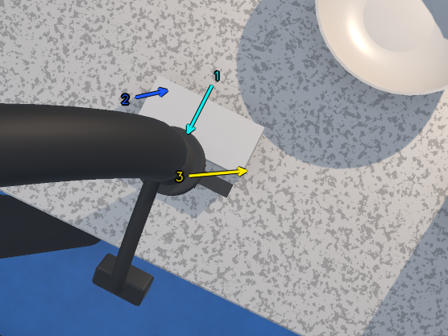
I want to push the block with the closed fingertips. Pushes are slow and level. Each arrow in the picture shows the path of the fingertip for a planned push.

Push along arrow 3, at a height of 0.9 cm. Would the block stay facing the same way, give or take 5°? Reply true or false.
false
